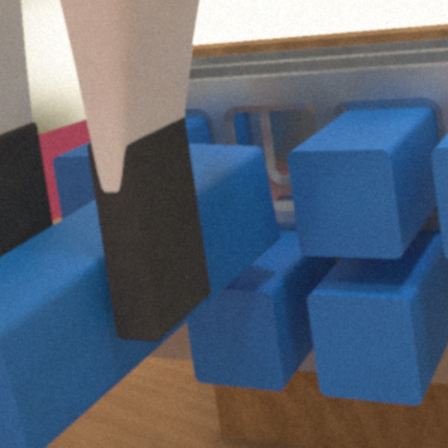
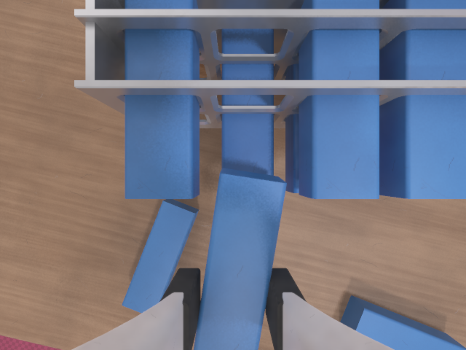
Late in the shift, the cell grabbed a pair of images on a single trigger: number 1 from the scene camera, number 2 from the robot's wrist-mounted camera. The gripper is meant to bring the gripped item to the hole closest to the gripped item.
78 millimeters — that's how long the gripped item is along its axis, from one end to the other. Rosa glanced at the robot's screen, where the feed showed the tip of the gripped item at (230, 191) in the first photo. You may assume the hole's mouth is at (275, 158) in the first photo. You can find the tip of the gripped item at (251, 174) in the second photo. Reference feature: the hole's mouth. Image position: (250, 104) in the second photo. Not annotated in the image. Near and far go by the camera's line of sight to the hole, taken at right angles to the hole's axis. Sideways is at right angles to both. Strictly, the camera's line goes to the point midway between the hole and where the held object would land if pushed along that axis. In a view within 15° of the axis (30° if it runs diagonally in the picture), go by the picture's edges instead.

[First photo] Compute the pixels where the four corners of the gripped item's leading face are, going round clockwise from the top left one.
(182, 143), (262, 146), (281, 241), (202, 233)

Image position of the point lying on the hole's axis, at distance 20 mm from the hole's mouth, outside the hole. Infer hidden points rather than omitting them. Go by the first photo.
(243, 181)

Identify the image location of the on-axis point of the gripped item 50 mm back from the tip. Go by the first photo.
(84, 299)

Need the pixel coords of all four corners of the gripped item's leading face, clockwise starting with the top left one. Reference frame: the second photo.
(222, 167), (278, 176), (287, 183), (219, 173)

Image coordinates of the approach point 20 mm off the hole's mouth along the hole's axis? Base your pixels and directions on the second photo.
(250, 155)

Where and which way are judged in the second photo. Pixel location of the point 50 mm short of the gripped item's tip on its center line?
(232, 294)

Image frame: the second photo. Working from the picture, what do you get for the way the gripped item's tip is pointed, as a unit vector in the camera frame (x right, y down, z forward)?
[0.15, -0.98, -0.10]

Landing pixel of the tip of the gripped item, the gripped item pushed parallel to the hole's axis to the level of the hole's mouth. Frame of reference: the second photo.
(251, 104)

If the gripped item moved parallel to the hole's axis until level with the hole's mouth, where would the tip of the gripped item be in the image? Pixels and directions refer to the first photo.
(277, 158)

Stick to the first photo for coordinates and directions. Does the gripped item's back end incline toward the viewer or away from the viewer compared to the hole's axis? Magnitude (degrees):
away, 10 degrees

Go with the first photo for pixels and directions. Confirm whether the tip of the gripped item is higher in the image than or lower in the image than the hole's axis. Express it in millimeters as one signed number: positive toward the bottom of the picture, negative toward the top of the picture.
0

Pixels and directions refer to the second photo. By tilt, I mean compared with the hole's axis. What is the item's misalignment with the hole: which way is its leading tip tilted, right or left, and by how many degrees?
Right, 9 degrees

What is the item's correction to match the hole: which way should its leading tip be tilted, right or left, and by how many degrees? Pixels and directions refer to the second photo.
Left, 9 degrees
